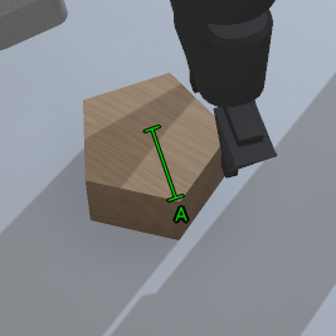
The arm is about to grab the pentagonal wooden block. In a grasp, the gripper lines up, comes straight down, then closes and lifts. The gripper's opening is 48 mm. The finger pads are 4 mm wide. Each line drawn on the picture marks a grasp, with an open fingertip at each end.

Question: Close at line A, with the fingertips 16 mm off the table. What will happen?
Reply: A finger hits the pentagonal wooden block on the way in.
